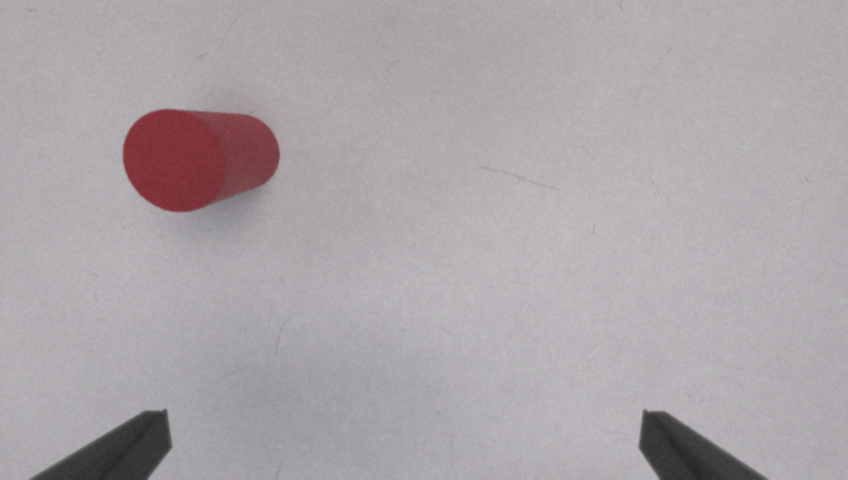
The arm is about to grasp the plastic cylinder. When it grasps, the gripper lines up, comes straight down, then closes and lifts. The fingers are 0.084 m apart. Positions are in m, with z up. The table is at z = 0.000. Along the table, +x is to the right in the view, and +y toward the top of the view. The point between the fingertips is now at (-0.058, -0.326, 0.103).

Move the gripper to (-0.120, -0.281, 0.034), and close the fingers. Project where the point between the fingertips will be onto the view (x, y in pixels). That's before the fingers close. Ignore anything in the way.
(204, 149)

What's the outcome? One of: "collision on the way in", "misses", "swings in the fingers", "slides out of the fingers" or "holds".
holds
